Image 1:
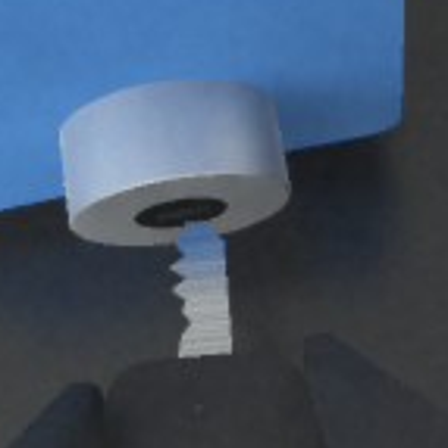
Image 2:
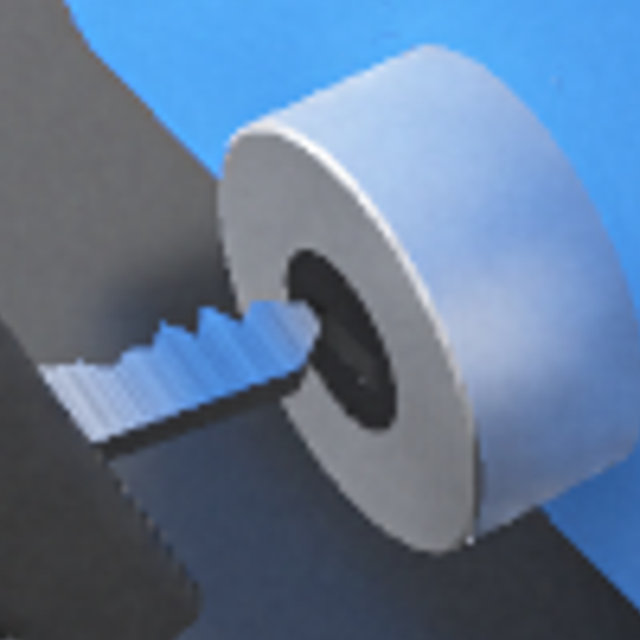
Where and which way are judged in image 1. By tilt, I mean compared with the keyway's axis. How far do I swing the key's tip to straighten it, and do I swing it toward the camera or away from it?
4°, toward the camera

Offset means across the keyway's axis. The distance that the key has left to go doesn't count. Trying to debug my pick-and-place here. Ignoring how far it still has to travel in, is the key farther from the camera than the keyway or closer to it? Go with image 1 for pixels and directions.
Closer

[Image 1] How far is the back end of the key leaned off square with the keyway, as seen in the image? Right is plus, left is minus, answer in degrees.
-5°

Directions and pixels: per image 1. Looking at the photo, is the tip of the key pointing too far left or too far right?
It's pointing too far right.

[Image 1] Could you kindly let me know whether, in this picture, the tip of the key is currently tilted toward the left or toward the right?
The tip is tilted toward the right.

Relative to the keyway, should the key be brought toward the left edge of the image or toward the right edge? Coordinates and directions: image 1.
It should be brought toward the left edge.

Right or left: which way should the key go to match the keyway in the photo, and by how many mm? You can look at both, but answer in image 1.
Left, 2 mm

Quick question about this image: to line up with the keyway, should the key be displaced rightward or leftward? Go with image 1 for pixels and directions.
It should be displaced leftward.
